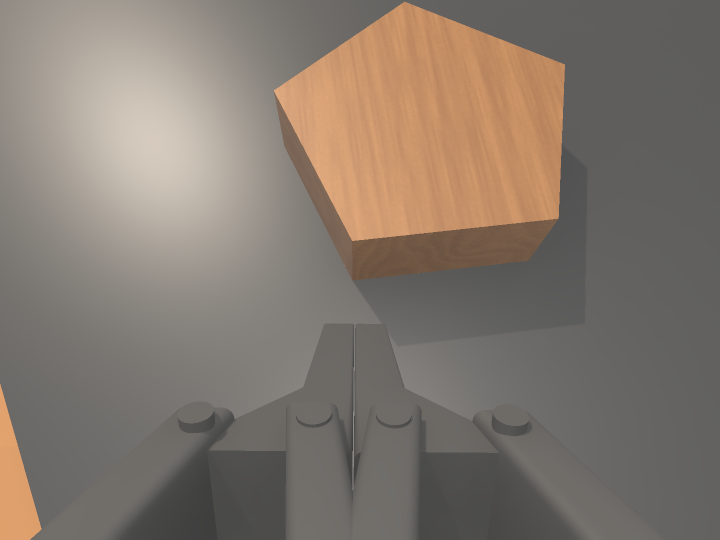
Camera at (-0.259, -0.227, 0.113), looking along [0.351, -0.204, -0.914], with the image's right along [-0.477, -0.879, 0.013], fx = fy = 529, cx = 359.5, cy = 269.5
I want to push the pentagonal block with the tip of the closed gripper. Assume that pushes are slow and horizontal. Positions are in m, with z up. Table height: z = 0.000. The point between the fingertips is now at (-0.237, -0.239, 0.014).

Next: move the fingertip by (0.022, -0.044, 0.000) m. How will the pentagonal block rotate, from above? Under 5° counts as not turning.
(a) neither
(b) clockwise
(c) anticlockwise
c

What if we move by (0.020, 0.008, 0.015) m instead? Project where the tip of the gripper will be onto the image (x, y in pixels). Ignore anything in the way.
(258, 265)
